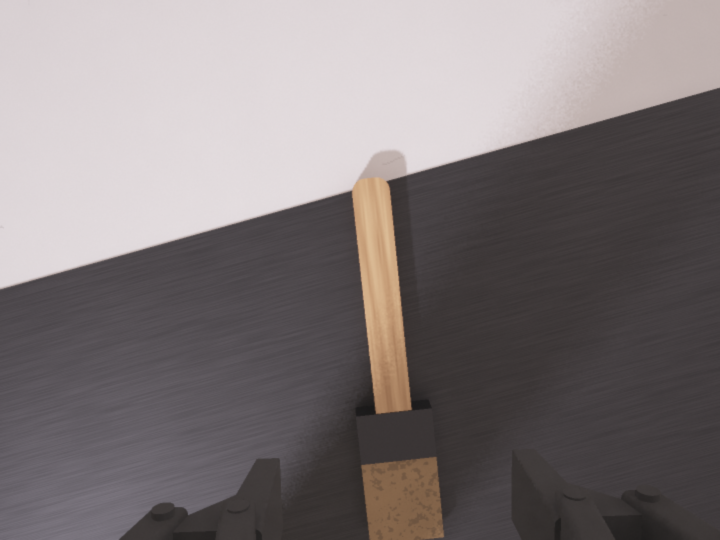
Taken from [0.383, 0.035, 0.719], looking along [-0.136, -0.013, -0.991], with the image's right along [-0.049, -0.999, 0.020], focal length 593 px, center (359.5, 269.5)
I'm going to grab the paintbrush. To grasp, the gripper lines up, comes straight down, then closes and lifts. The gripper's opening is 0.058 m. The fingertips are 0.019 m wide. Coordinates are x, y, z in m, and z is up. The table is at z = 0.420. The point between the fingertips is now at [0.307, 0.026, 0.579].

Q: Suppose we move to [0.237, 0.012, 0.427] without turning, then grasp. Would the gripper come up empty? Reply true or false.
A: false
